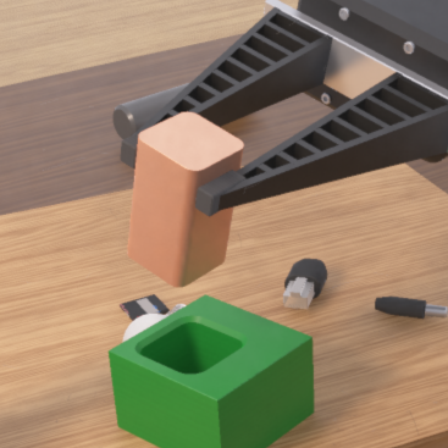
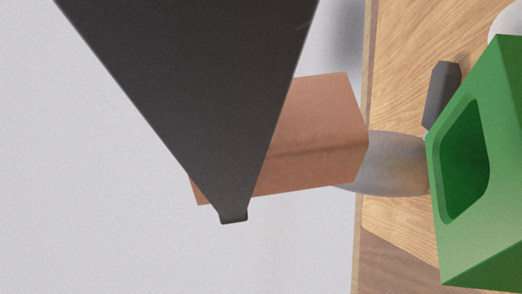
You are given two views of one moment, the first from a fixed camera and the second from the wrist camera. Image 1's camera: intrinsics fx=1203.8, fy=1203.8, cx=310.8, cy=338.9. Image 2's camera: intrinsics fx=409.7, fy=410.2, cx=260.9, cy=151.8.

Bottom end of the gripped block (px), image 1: (176, 256)
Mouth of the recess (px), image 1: (191, 343)
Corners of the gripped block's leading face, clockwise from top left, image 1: (122, 252), (174, 223), (229, 259), (178, 291)
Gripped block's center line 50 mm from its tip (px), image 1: (190, 148)
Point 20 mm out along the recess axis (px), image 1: (187, 300)
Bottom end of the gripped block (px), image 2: (348, 128)
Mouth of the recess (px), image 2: (456, 160)
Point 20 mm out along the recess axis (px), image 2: (395, 154)
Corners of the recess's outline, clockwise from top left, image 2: (471, 90), (489, 183), (442, 223), (432, 143)
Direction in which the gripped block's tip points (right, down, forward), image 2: [0.99, -0.14, 0.08]
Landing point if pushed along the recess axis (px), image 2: (456, 138)
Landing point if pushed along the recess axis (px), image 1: (183, 335)
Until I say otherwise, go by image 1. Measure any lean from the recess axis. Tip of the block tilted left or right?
Left
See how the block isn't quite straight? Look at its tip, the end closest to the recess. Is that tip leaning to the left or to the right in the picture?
Left
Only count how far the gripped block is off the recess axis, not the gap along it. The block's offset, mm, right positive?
-2.8 mm
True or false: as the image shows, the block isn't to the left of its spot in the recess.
False
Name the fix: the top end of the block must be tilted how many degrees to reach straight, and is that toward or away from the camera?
11 degrees away from the camera
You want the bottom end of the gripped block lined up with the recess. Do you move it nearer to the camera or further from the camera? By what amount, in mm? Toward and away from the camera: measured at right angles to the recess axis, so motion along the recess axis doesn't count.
Nearer, 6.8 mm
